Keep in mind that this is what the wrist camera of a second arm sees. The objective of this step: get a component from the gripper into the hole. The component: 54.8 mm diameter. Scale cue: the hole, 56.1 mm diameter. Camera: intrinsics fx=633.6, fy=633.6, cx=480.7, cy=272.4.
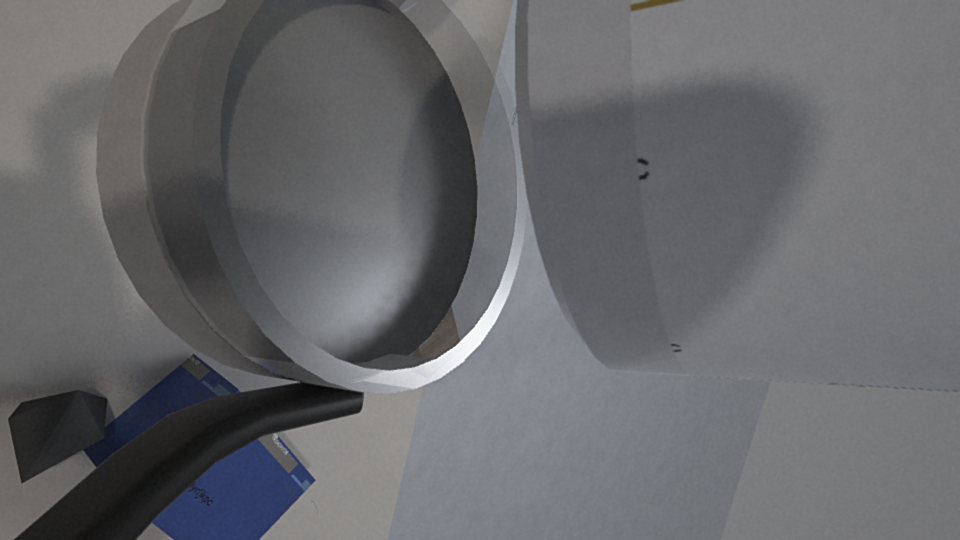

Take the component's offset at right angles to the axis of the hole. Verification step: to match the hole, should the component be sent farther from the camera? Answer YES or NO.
NO

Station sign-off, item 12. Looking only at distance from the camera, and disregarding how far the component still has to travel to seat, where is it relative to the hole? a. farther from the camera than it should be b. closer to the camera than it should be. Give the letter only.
a

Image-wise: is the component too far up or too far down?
Too far up

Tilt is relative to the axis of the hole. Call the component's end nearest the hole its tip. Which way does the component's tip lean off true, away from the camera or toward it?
Toward

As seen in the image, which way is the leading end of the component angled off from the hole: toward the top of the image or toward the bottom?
top

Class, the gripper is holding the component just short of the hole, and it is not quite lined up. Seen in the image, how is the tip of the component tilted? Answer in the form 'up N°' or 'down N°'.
up 2°
